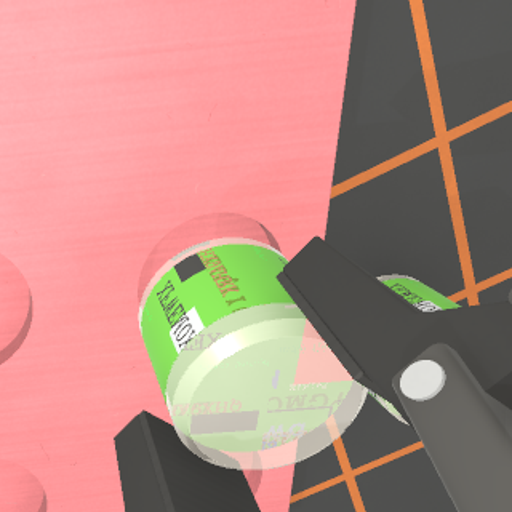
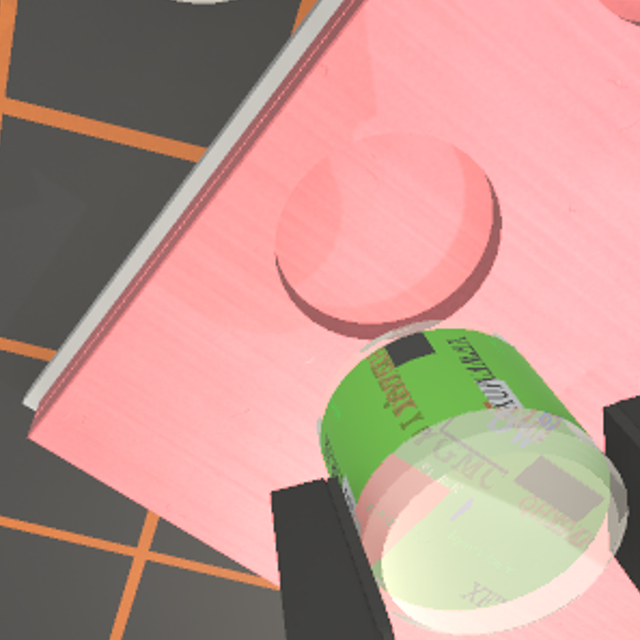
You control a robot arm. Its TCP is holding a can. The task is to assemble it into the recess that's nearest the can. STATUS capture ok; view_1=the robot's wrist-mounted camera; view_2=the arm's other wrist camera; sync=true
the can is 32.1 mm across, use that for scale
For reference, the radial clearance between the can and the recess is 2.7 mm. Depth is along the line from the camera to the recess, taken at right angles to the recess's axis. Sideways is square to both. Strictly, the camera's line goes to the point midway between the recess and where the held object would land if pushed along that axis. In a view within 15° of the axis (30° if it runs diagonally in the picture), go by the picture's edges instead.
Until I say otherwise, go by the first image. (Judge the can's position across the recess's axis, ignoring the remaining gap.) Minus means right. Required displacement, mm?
-2.2 mm
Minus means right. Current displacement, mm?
2.2 mm
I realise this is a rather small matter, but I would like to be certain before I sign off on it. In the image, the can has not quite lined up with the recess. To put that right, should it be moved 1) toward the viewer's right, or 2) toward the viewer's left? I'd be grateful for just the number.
1
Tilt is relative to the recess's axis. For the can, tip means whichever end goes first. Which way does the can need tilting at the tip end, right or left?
Left
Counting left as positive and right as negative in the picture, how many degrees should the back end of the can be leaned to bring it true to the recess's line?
-7.0°
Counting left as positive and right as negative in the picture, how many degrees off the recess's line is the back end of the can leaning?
7.0°
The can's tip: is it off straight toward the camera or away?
Toward, by 1.9°.
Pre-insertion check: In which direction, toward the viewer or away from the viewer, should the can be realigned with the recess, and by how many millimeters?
Away from the viewer, 14.3 mm
